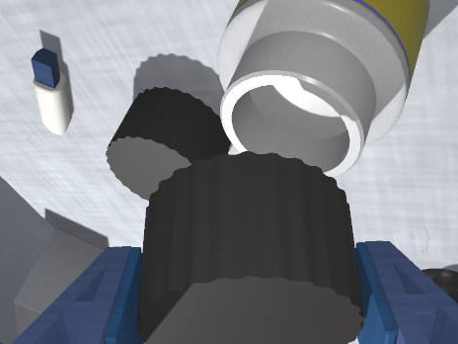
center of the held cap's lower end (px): (248, 220)
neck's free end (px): (289, 133)
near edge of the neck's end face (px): (309, 82)
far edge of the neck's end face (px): (273, 174)
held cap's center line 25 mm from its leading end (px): (250, 326)
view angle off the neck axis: 49.2 degrees
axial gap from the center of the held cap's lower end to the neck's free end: 31.6 mm
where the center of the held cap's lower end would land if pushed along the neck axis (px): (289, 116)

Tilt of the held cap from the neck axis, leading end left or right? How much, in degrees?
left, 18.6 degrees

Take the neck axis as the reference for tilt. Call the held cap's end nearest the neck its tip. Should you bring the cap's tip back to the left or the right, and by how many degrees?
The right, 18.6°

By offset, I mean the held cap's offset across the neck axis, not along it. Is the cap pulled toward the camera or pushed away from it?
pulled

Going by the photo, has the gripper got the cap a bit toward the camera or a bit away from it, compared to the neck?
A bit toward the camera, 5.9 mm.

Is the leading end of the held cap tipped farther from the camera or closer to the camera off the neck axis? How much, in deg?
farther, 6.0 degrees

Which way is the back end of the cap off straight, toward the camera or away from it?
Toward the camera, by 6.0°.
